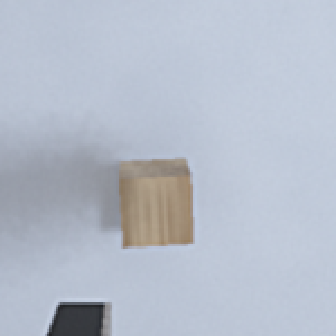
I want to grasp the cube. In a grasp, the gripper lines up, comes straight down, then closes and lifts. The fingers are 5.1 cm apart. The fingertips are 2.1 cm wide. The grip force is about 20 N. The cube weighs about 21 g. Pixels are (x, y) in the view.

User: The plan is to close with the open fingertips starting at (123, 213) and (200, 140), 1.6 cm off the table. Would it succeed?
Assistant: No
